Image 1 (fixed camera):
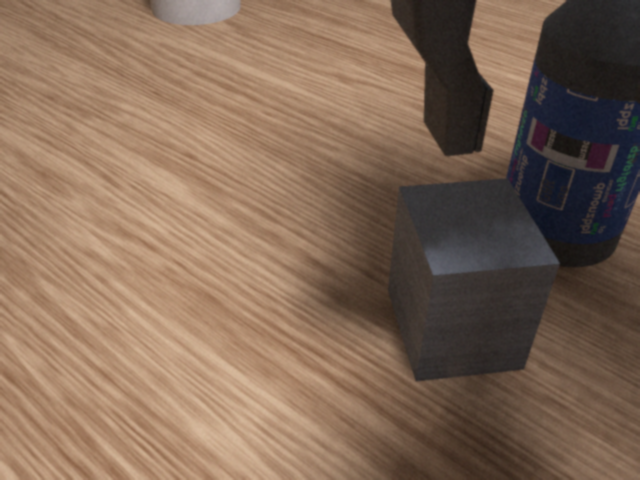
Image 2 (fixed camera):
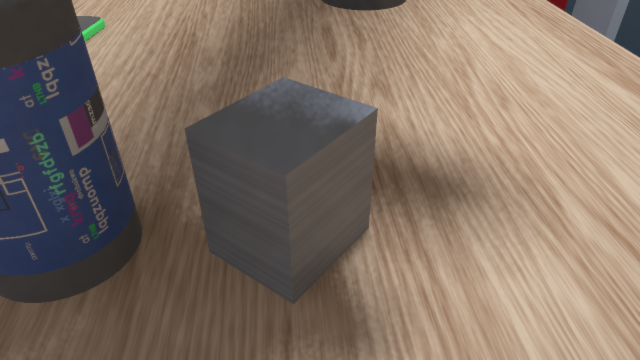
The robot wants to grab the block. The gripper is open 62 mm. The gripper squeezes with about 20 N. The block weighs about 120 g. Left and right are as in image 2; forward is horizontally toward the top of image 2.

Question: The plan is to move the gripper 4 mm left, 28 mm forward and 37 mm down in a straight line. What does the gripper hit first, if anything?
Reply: Nothing
